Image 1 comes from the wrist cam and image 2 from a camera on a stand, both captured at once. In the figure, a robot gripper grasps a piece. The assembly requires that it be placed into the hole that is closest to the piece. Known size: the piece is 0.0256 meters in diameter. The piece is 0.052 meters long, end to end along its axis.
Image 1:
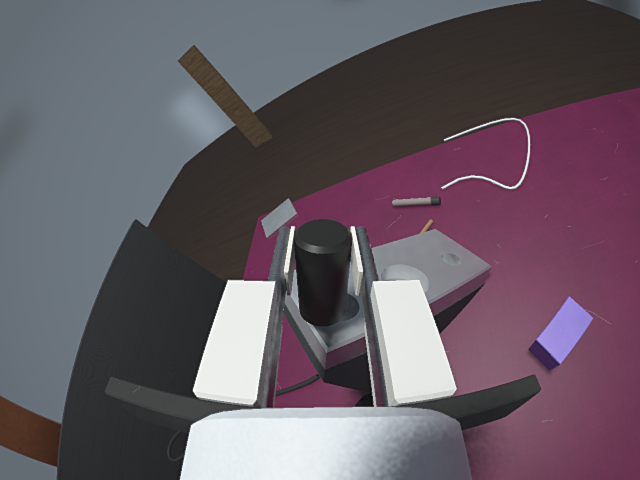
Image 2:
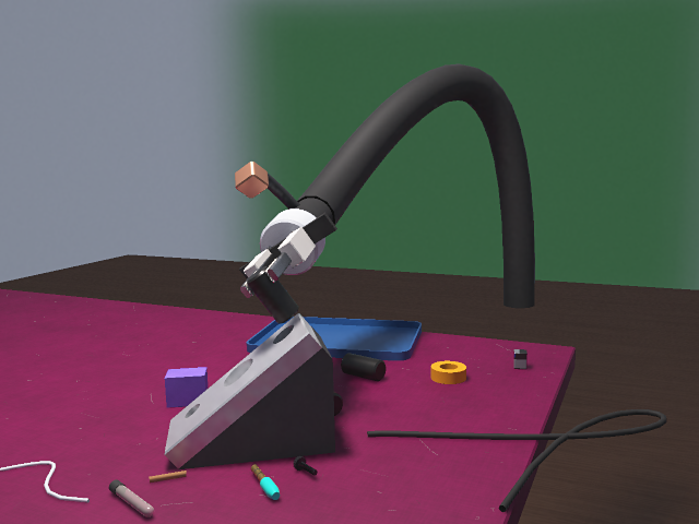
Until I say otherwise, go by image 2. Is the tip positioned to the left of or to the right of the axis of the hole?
right

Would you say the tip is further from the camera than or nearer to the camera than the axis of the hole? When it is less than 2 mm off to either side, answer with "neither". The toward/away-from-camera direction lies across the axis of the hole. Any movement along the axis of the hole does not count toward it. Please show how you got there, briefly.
Image 2: tip at (289, 316), hole at (283, 334)
Image 1: tip at (322, 310), hole at (338, 305)
Let g be the gap along the axis, d the offset away from image 2's camera, and s the offset to the right in image 2
s ≈ 15.3 mm
In image 2 it looks 9.2 mm out along the axis: 0.96 g + 0.27 d = 9.2
In image 1 it looks -3.7 mm out along the axis: 0.7 g - 0.54 d - 0.46 s = -3.7
Solving: g = 8.3 mm, d = 4.6 mm
Final answer: further

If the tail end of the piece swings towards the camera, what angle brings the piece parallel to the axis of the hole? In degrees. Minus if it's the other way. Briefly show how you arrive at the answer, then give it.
If it were straight, the piece would be seen about 75° from end-on
It's seen about 78° from end-on
Its tail end leans 78 - 75 = 3° further from the camera, so its tip points nearer to the camera
Final answer: 3

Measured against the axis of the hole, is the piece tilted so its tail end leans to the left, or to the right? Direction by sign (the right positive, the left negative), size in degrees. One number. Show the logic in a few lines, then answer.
Tip at (289, 316)
50 mm back along its center line: (257, 275)
If it were straight, that would be at (255, 277)
The difference has a component of 3.2 px to the right
At about 1.07 px/mm, that's 3.2 / 1.07 = 3.0 mm
Its tail end leans asin(3.0 / 50) = 3° that way, so its tip points to the left
Final answer: 3
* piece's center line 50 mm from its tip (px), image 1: (323, 236)
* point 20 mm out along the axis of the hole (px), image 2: (270, 319)
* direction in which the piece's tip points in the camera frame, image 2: [0.58, 0.79, 0.20]
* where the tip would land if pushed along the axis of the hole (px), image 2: (294, 322)
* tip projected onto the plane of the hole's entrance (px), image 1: (321, 320)
